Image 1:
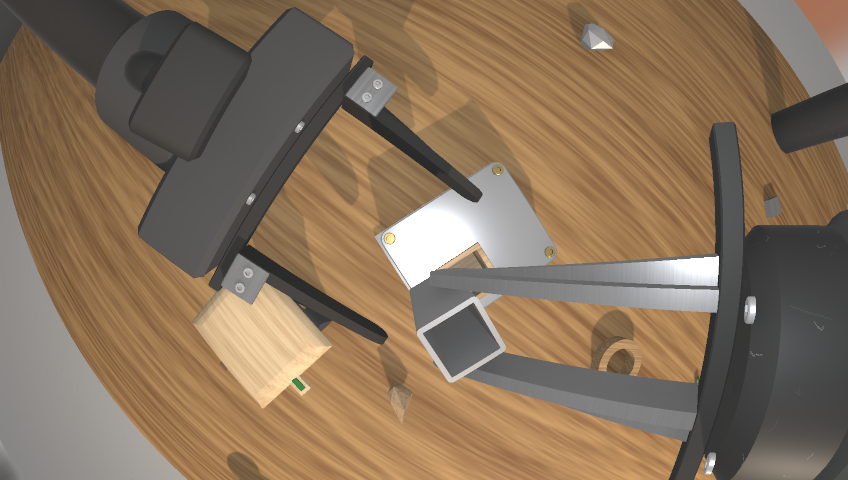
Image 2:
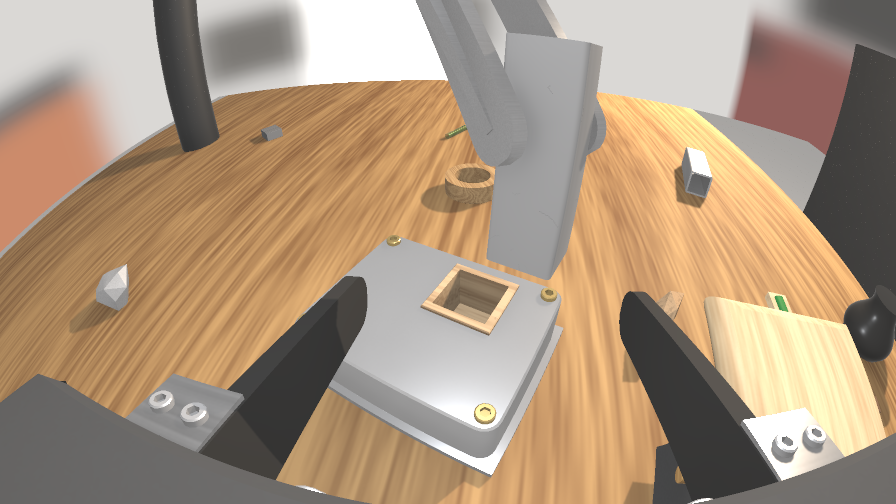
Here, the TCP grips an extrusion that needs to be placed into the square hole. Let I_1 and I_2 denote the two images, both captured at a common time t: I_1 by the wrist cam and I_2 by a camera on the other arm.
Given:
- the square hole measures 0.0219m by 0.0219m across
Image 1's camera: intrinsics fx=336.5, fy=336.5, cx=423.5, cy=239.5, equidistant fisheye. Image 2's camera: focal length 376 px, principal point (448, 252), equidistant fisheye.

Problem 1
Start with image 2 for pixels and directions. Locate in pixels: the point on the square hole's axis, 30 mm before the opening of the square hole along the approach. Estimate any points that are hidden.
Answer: (473, 229)
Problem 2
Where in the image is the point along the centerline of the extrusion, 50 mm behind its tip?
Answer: (552, 85)
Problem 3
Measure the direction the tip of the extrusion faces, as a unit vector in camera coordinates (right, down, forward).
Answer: [-0.04, 0.84, 0.54]
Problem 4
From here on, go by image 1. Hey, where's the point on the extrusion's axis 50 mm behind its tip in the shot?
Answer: (455, 328)
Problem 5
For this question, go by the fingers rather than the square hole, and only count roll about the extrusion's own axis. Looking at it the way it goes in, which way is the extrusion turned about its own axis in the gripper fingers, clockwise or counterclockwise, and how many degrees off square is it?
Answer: 29° counterclockwise
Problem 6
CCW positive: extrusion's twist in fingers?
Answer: +29°
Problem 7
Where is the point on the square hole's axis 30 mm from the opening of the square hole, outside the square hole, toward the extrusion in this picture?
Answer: (480, 280)
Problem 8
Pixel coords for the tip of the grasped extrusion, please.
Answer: (437, 296)
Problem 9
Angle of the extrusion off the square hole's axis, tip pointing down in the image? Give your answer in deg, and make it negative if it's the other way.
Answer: -5
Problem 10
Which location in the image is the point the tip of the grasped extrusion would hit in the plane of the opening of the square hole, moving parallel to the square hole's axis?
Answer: (434, 290)
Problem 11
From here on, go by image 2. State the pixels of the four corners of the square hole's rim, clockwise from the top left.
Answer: (460, 269), (509, 286), (485, 324), (432, 302)
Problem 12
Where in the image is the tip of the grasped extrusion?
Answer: (528, 253)
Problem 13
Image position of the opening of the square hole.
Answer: (471, 294)
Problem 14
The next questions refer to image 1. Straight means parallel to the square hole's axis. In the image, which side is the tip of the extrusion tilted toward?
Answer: Left
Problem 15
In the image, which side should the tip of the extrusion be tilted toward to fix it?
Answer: Right
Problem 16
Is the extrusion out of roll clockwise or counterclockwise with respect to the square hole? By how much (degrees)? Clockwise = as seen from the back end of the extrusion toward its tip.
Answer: clockwise, 1°
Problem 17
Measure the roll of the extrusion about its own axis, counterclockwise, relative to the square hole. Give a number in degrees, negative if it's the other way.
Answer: -1
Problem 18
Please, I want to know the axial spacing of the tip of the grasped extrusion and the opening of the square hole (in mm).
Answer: 31.1 mm
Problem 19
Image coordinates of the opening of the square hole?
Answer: (470, 276)
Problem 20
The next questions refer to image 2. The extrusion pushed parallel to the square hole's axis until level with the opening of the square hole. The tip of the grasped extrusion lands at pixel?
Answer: (517, 322)
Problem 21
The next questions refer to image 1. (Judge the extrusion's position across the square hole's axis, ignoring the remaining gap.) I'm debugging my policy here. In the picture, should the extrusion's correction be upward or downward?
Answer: Upward
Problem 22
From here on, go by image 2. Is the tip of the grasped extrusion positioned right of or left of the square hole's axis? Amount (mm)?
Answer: right, 17.9 mm
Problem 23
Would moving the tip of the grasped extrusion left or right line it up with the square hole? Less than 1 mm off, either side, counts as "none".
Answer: left
